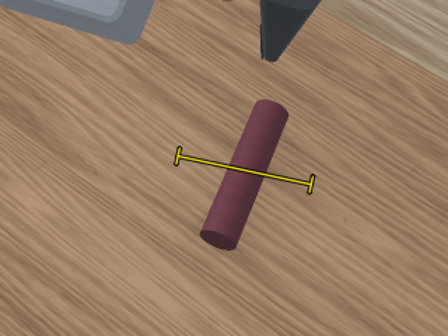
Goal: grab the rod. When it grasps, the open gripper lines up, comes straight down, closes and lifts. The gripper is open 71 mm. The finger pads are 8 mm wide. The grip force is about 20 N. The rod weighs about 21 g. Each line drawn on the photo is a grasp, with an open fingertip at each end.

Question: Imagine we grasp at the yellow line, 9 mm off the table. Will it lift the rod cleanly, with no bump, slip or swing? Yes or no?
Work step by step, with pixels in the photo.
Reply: Open fingertips: (178, 156) and (311, 184)
Way in: clear.
The fingers overlap it by 10 mm from their tips.
Width at the pads: 19 mm
Once gripped, the pads press on it about 5° from head-on.
Weight: about 21 g
Center of mass: (245, 172), 2 mm horizontally from the middle of where it's gripped
The pads can hold that.
Answer: Yes
